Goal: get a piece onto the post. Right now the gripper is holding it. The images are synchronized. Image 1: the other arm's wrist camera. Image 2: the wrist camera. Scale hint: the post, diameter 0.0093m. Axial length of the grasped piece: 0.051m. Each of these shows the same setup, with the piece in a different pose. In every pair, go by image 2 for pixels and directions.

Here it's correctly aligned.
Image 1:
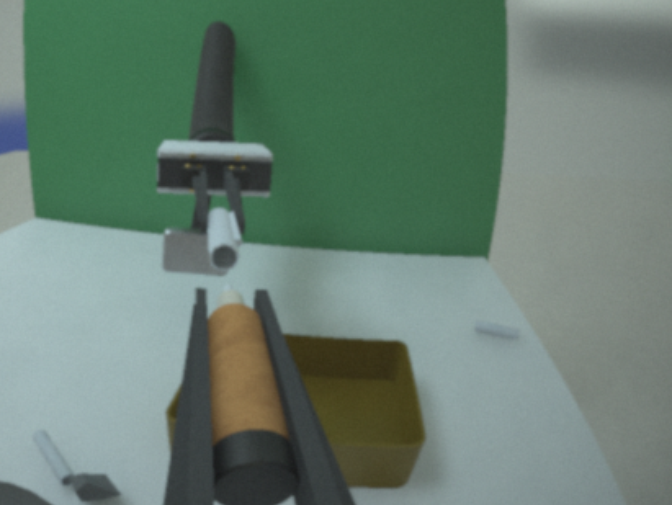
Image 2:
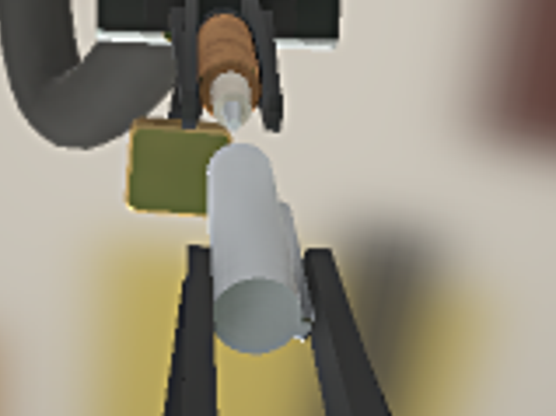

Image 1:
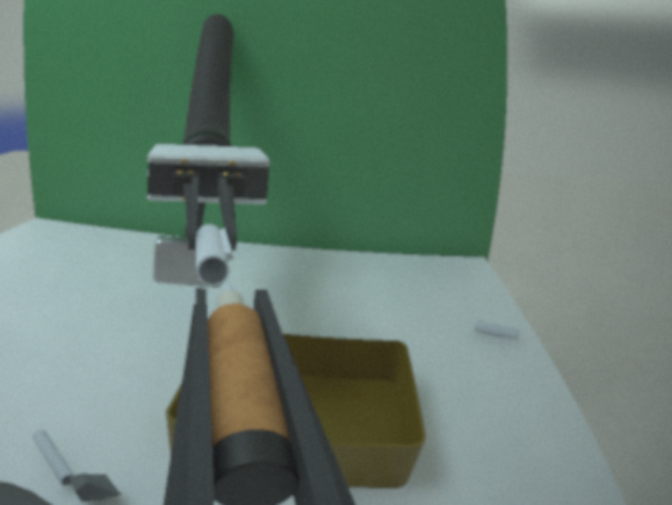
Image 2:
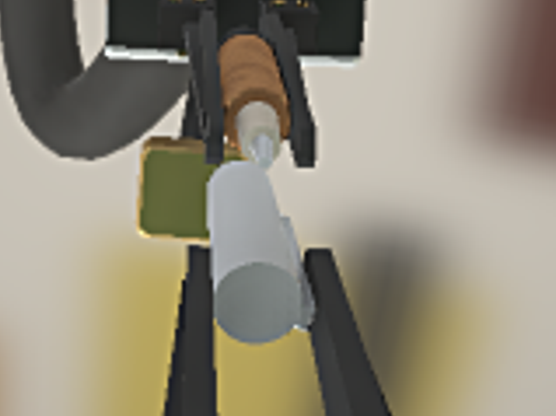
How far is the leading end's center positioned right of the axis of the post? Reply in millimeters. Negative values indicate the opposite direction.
-5.5
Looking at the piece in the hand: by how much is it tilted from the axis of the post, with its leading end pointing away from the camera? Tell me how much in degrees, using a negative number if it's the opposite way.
6.1
